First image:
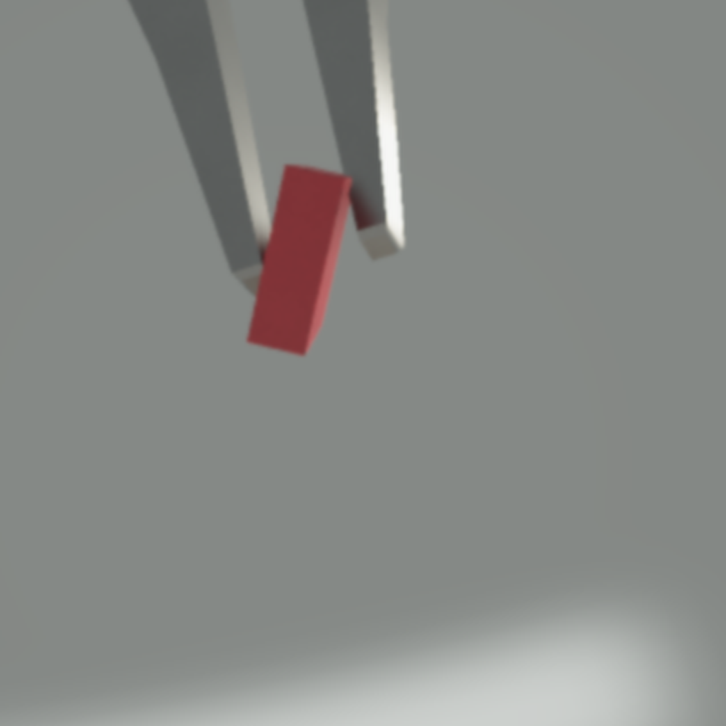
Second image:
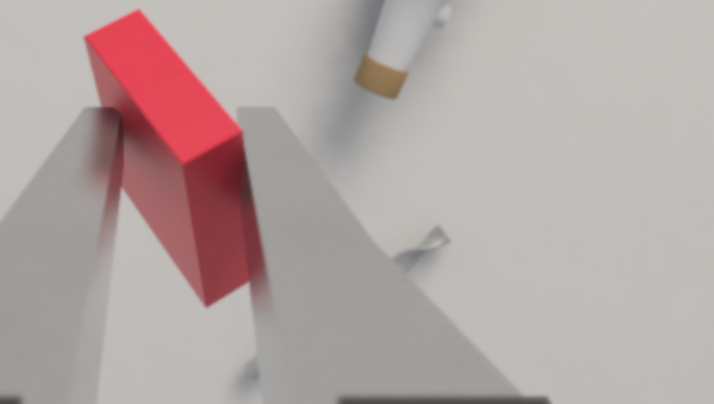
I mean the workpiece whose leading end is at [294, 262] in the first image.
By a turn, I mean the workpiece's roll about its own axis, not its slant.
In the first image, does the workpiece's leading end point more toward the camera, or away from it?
Toward

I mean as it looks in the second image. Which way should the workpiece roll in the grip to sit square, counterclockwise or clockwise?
Clockwise

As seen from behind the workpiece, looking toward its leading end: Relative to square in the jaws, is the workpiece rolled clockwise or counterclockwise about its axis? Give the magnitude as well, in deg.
Counterclockwise, 31°

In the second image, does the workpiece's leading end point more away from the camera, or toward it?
Away
